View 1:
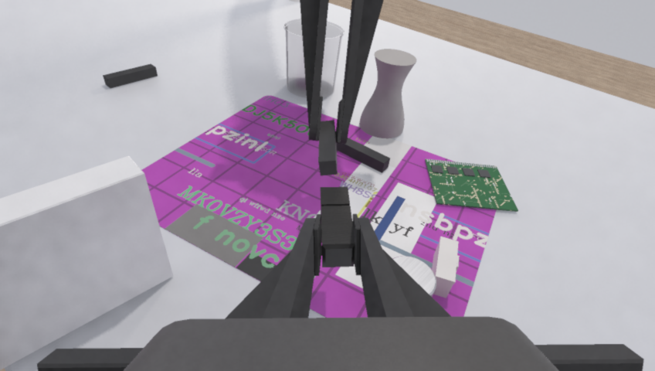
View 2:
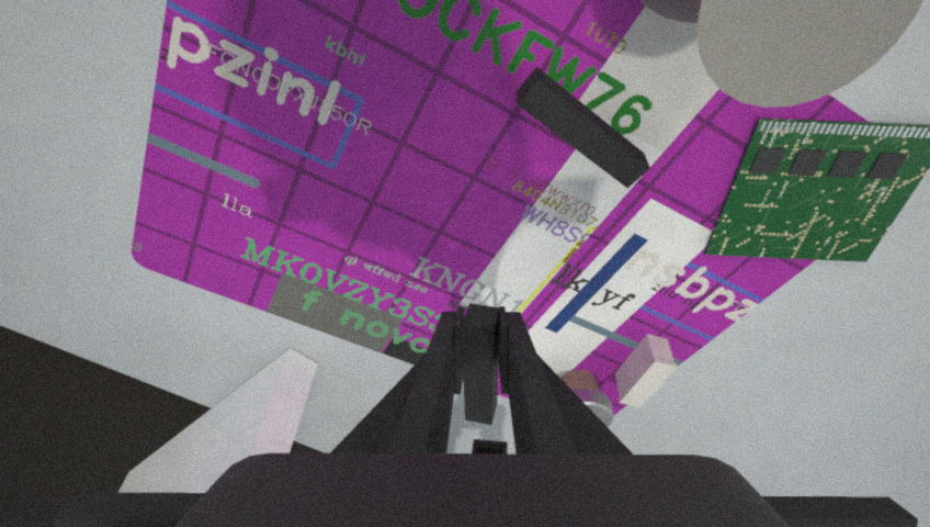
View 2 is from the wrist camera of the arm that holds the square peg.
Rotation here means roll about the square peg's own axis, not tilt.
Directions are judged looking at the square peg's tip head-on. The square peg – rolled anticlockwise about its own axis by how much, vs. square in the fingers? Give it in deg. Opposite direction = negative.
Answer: 13

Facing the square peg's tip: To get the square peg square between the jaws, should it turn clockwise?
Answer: Yes
